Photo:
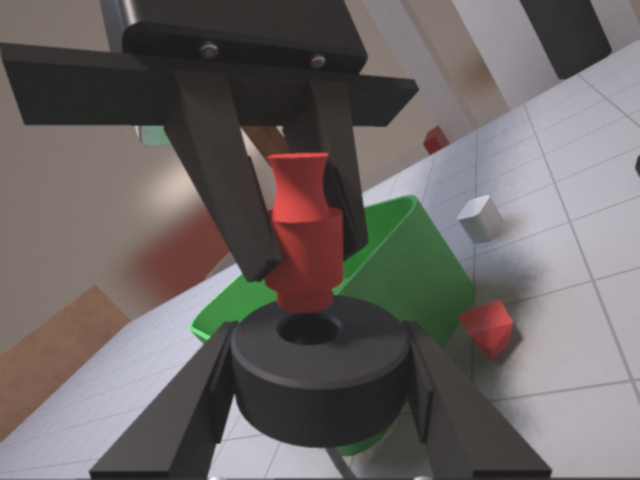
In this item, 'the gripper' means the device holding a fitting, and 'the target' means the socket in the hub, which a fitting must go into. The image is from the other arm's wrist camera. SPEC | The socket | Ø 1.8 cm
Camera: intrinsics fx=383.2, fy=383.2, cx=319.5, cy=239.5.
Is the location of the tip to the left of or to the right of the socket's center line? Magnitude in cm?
Left, 0.13 cm

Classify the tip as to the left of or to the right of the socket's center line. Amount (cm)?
Left, 0.13 cm

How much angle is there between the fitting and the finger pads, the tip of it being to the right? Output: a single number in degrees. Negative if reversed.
+1

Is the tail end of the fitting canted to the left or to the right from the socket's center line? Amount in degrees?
Left, 1 deg

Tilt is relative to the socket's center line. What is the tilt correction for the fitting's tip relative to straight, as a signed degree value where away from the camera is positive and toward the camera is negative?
+2°

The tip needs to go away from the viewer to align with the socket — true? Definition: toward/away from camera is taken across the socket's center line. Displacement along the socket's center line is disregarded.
No

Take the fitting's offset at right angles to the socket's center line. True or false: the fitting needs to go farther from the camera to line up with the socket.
False

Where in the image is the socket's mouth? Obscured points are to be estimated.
(309,327)

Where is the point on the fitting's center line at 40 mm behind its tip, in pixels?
(299,165)

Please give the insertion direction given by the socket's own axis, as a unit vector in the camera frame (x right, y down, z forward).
[0.00, 0.96, 0.28]

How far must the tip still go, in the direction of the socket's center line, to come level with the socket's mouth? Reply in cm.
0.77 cm

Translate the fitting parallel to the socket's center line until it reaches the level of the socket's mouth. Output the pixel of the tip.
(305,324)

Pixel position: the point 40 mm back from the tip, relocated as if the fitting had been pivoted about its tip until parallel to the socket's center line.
(302,165)
